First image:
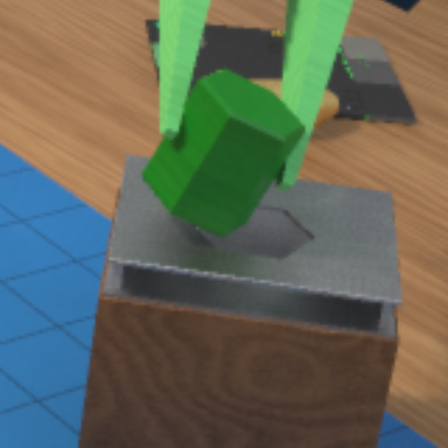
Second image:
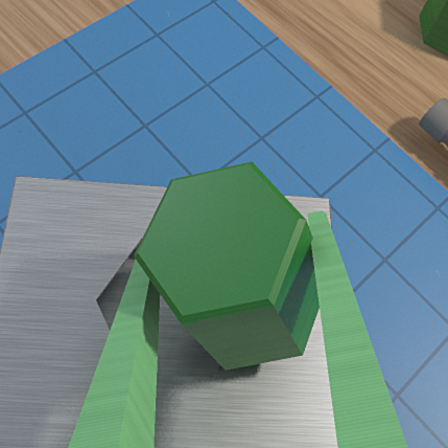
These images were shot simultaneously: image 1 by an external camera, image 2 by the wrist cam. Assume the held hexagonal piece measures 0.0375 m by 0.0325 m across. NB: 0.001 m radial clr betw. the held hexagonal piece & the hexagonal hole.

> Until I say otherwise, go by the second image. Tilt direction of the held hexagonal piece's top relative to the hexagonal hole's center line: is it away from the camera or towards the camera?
towards
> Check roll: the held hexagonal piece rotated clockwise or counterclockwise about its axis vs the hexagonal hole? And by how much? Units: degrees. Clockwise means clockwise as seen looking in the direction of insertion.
counterclockwise, 7°
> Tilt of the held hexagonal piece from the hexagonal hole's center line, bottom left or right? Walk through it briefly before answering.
Bottom at (255, 297)
30 mm back along its center line: (227, 251)
If it were straight, that would be at (278, 249)
The difference has a component of 47.2 px left
At about 4.62 px/mm, that's 47.2 / 4.62 = 10.2 mm
Its top leans asin(10.2 / 30) = 20° that way, so its bottom points right
Answer: right
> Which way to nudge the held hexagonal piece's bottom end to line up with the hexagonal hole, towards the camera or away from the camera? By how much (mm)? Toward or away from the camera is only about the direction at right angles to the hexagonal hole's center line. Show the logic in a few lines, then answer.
The second image: bottom at (255, 297), hexagonal hole at (175, 304)
The first image: bottom at (192, 202), hexagonal hole at (251, 228)
Let g be the gap along the axis, d the offset away from the second image's camera, and s the offset to the right in the second image
s ≈ 18.5 mm
In the second image it looks 5.6 mm out along the axis: 0.33 g + 0.93 d - 0.14 s = 5.6
In the first image it looks 5.0 mm out along the axis: 0.89 g - 0.44 d + 0.11 s = 5.0
Solving: g = 6.5 mm, d = 6.5 mm
Answer: towards, 6.5 mm
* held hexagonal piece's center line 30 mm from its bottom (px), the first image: (240, 125)
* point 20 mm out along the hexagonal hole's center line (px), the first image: (261, 171)
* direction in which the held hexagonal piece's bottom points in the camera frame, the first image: [-0.46, 0.79, 0.41]
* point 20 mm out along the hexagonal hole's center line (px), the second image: (181, 274)
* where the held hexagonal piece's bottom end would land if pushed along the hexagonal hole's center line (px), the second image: (251, 305)
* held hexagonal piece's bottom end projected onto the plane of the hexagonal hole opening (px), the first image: (189, 220)
